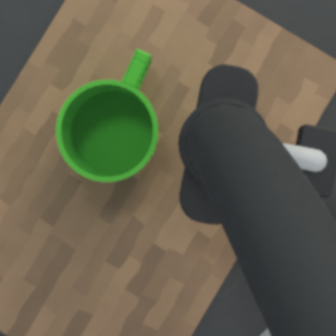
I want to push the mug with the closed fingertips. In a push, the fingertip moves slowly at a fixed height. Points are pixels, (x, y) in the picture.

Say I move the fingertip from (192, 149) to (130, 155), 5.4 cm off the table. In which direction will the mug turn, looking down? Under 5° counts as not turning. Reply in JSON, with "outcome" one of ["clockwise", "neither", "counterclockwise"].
{"outcome": "clockwise"}
